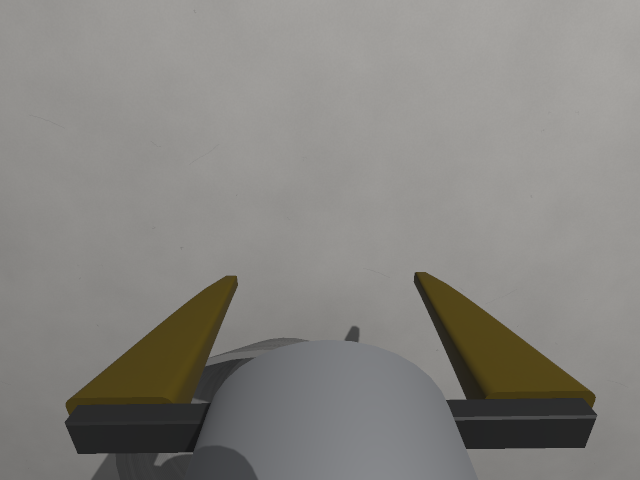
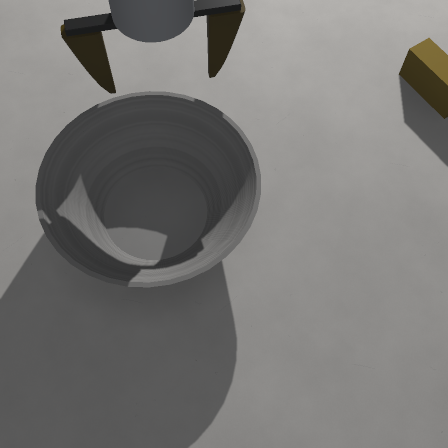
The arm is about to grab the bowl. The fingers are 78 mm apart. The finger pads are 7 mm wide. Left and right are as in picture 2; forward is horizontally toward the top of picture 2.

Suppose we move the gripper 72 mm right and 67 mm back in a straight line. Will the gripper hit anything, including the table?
Yes
